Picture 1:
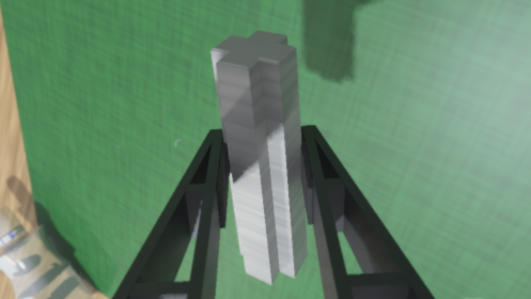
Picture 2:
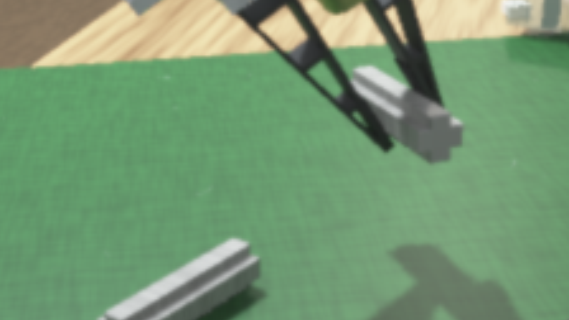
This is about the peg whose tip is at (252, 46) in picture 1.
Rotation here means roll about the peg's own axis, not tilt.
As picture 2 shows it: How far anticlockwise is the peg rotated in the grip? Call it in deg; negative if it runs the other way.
-31

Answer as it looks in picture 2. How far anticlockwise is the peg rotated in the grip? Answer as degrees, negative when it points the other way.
-31

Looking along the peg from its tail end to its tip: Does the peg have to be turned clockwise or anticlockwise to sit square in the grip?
Clockwise

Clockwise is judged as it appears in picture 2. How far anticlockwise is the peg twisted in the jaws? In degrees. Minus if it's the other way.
-31

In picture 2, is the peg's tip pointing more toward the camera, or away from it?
Toward
